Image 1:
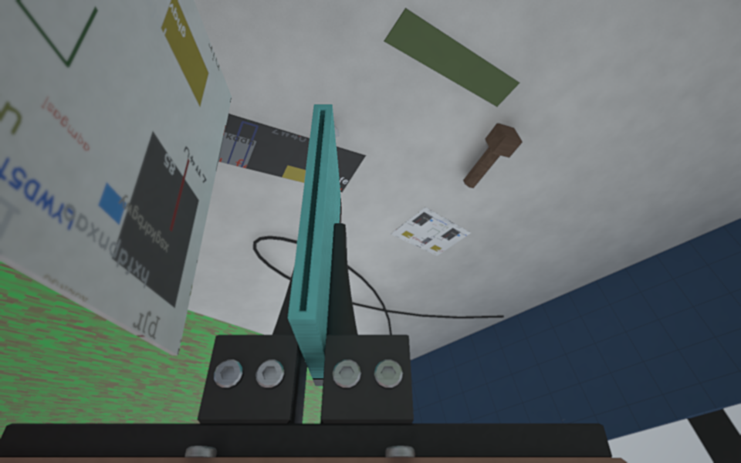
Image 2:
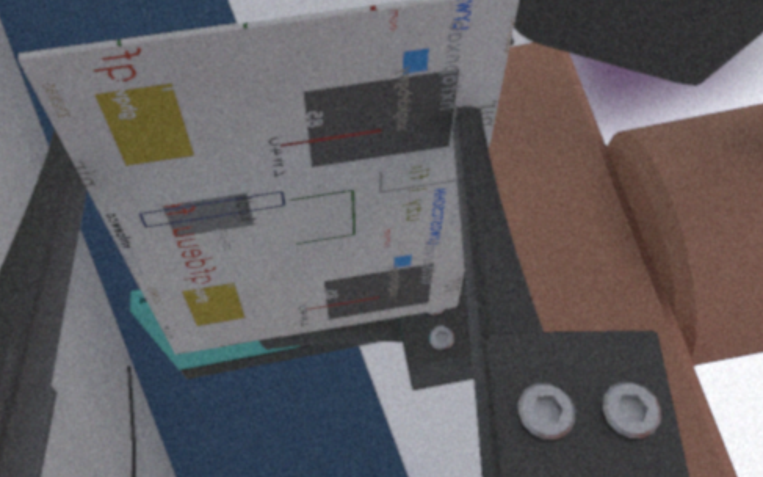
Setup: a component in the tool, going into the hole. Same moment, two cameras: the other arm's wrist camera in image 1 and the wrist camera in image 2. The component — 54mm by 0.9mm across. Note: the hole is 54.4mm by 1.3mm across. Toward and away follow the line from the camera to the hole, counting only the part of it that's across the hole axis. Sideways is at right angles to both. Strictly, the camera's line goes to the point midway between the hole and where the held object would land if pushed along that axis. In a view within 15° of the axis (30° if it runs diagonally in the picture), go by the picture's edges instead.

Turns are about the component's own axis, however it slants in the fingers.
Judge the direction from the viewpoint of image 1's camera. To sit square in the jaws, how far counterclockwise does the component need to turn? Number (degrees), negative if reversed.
-9
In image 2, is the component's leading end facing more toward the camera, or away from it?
away
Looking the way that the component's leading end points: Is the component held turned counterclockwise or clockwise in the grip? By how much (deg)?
counterclockwise, 9°
